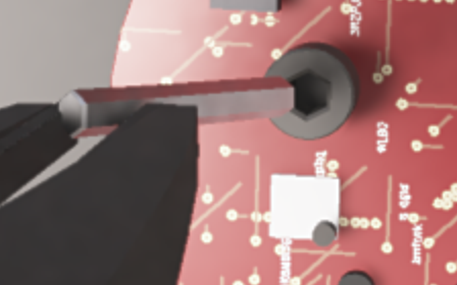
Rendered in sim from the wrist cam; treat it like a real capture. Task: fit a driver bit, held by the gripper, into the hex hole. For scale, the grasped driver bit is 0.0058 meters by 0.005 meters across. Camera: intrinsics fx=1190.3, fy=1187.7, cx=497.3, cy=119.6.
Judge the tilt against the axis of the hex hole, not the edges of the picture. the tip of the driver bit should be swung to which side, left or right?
left
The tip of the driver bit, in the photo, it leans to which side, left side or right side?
right
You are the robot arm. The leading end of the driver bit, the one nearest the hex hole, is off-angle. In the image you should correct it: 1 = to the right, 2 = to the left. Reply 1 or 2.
2
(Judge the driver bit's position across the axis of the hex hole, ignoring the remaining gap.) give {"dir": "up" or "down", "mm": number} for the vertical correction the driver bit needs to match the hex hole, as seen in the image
{"dir": "down", "mm": 0.6}
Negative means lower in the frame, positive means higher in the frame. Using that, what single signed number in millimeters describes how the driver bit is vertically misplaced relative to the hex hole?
+0.6 mm
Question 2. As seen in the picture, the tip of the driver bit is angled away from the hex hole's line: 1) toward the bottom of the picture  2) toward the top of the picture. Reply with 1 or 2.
1
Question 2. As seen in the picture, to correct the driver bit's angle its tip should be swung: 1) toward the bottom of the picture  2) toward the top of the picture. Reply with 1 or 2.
2
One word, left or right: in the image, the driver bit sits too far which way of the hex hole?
left
